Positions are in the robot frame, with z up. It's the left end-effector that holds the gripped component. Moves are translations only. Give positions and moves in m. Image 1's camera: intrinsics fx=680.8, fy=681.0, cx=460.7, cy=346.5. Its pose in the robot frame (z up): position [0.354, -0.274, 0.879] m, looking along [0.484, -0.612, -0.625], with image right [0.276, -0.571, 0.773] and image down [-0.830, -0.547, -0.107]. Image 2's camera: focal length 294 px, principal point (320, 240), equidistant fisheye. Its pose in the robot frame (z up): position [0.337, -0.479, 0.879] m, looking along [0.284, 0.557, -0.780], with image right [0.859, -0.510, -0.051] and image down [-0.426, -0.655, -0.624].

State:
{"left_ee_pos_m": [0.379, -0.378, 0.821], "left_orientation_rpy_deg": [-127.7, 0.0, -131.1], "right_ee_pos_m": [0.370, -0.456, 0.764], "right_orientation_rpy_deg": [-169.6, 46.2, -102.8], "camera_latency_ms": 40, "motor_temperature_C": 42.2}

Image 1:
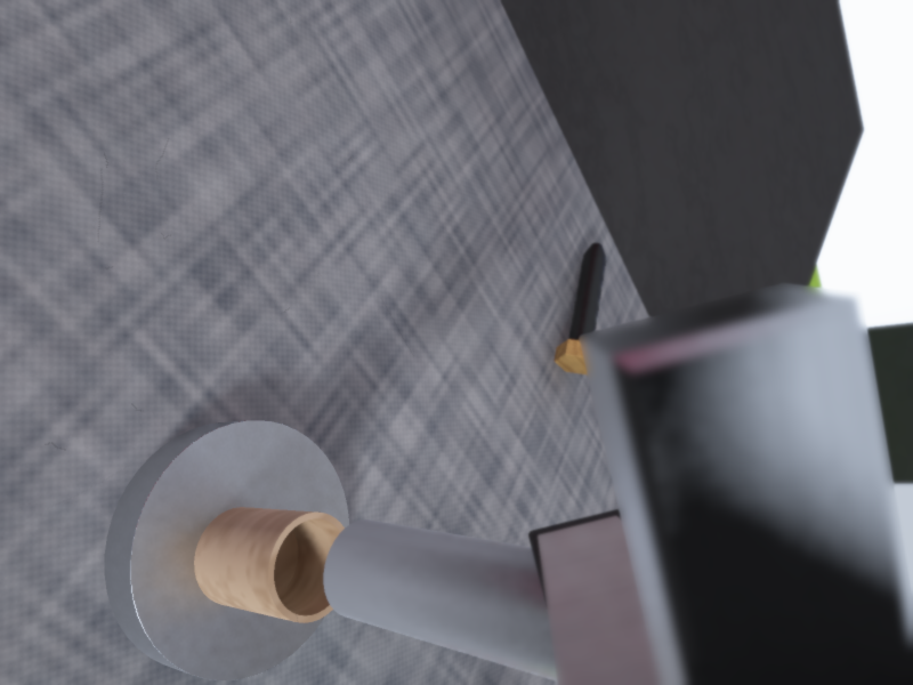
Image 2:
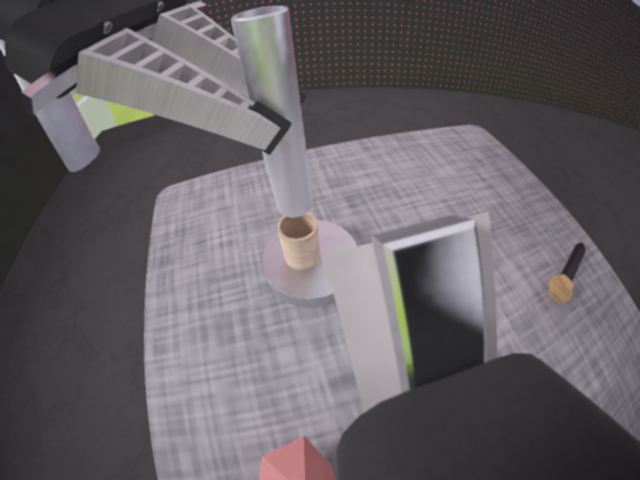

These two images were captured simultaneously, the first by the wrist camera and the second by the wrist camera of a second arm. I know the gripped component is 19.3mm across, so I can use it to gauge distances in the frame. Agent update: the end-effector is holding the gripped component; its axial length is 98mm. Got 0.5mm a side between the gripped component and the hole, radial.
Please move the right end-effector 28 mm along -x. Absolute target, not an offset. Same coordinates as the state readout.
[0.342, -0.456, 0.764]

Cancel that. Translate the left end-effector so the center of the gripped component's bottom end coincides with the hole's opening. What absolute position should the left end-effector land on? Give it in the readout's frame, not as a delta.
[0.378, -0.379, 0.805]
